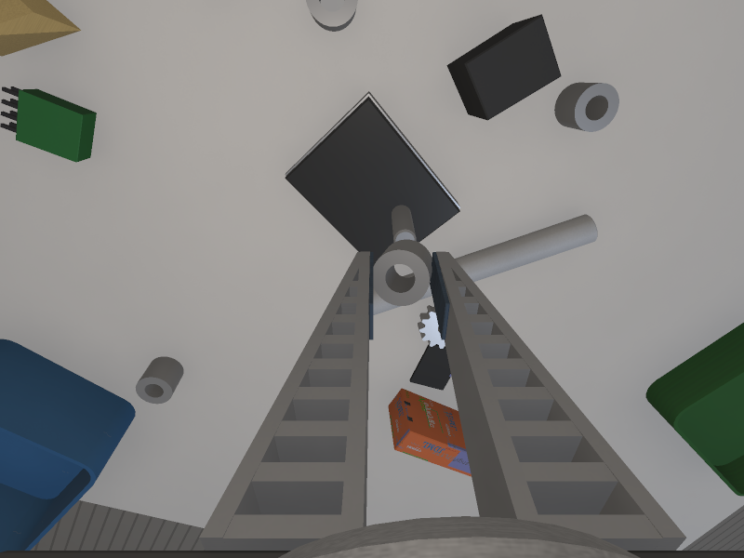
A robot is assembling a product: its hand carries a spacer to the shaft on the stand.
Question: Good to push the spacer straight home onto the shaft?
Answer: No. Tilt the spacer's tail end 9° to the right and 16° further from the camera, pivoting on its leading end. Move the spacer 1 mm to the right. Then push it straight on.
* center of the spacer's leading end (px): [407, 264]
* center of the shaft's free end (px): [405, 240]
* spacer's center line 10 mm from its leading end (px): [403, 271]
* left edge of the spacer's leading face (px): [382, 267]
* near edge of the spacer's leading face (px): [404, 239]
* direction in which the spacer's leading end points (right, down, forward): [0.20, -0.28, 0.94]
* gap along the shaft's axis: 21 mm
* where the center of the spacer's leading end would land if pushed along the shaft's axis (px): [403, 241]
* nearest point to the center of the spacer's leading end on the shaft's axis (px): [408, 263]
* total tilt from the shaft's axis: 18°
